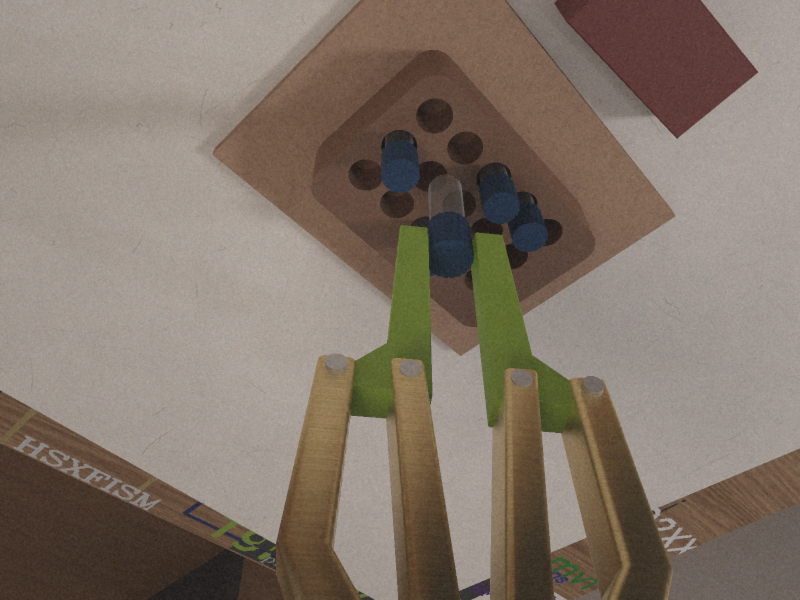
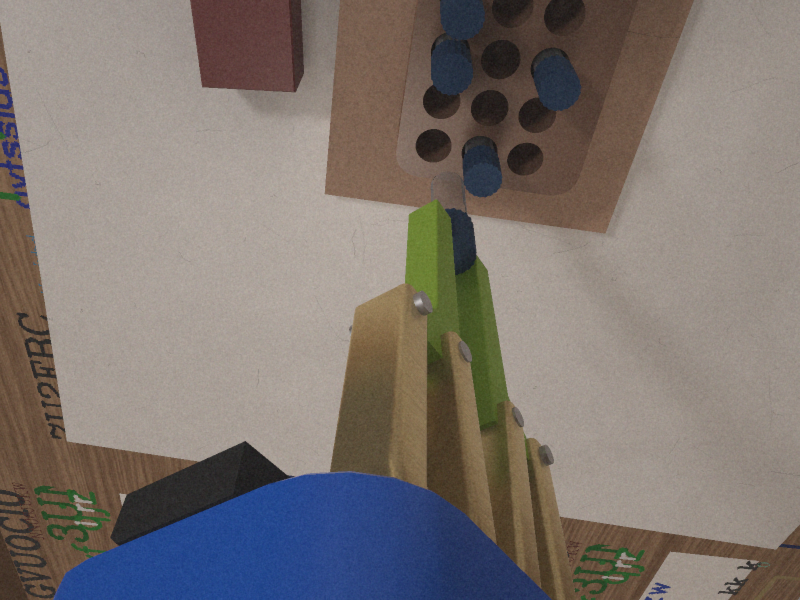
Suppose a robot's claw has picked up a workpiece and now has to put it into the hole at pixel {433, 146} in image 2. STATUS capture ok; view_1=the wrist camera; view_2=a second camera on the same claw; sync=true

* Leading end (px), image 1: [445, 187]
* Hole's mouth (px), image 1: [434, 116]
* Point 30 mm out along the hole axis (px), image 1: [440, 156]
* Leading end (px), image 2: [447, 185]
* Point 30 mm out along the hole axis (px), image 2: [433, 185]
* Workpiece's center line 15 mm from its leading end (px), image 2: [449, 210]
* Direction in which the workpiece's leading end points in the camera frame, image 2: [0.02, -0.63, 0.77]
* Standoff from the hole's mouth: 39 mm
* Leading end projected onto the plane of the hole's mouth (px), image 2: [445, 133]
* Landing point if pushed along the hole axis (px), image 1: [437, 132]
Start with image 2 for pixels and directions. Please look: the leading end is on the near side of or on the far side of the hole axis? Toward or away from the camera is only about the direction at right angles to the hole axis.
Near side
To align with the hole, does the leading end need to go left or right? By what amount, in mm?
Left, 4 mm
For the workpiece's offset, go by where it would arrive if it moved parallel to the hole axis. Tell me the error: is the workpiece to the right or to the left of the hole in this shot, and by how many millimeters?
To the right, 4 millimeters
